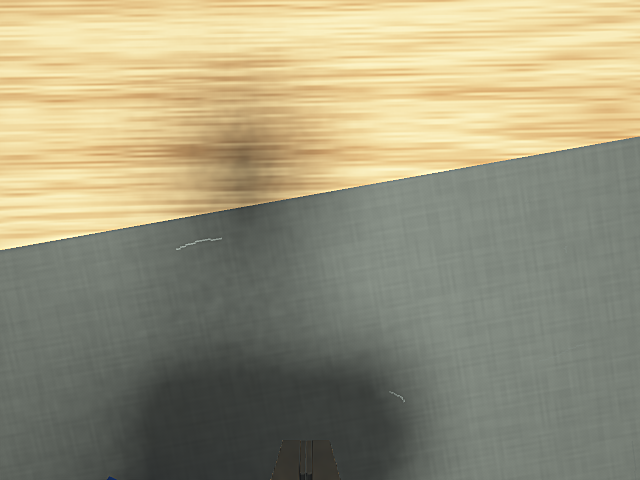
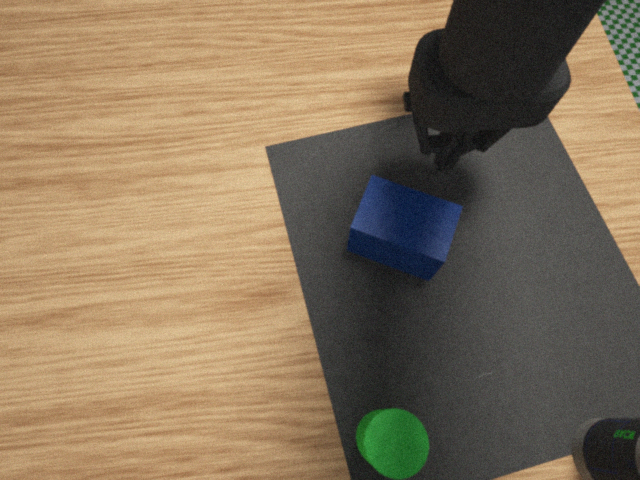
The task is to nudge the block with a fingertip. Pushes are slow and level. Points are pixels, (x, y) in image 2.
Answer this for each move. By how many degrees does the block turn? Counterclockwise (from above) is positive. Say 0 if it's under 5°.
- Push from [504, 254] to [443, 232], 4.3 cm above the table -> 0
